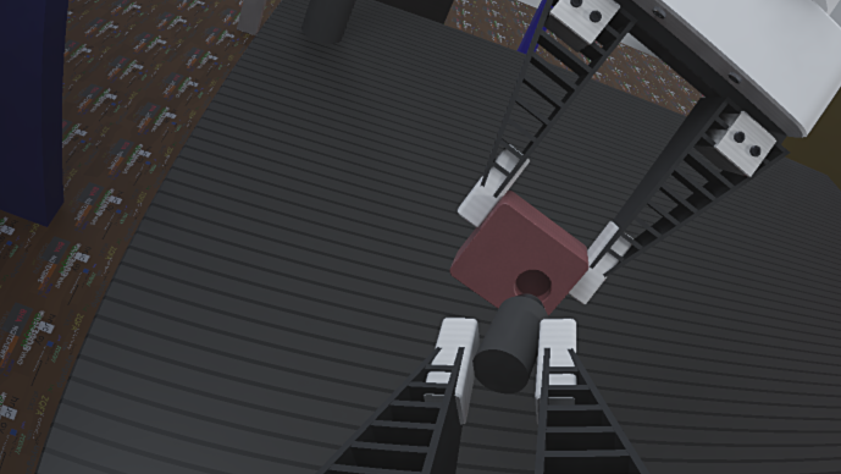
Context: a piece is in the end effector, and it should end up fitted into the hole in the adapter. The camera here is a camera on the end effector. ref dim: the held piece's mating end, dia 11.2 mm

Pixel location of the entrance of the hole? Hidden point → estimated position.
(532, 287)
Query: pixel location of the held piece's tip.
(528, 306)
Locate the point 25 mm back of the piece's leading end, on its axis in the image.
(504, 360)
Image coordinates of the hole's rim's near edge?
(534, 270)
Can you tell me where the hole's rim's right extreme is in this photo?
(551, 289)
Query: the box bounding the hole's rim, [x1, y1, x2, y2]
[514, 270, 551, 303]
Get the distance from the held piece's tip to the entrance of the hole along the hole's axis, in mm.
32 mm
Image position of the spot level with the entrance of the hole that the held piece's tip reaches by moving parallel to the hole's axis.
(532, 265)
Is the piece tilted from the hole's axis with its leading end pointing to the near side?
Yes
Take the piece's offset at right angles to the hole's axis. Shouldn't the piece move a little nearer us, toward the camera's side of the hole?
No
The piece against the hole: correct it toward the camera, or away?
away
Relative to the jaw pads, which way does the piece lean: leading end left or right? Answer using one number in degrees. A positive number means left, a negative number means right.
-11
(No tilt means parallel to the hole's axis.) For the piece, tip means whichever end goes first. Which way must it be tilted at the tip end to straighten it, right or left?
left
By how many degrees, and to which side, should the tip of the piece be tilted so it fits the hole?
11° to the left
